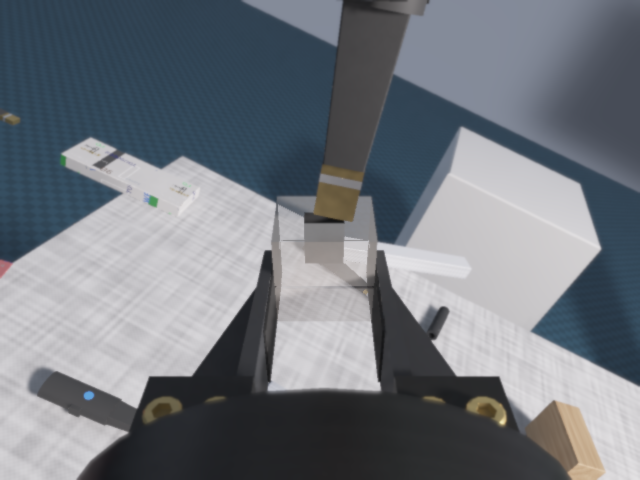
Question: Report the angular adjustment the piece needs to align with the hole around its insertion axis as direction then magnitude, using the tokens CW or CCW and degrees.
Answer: CCW 7
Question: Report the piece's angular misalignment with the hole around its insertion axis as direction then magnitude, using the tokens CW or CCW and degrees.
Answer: CW 7
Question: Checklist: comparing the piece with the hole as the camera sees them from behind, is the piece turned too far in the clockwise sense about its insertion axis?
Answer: Yes
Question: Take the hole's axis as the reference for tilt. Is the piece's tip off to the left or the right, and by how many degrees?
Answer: The left, 10°
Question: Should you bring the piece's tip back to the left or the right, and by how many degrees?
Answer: The right, 10°
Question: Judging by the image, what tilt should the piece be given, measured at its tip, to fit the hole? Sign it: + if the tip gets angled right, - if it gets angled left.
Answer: 10°
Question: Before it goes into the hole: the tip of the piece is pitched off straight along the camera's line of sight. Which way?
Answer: Toward the lens
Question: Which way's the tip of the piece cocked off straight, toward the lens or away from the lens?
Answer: Toward
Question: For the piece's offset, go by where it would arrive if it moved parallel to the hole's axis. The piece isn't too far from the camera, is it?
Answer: No, it isn't.
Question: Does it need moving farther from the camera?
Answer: Yes.
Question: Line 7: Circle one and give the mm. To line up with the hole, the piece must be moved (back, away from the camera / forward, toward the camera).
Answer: Back, away from the camera, 4.8 mm
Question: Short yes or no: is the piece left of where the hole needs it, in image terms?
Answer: No
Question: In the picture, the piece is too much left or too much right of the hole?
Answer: Too much right
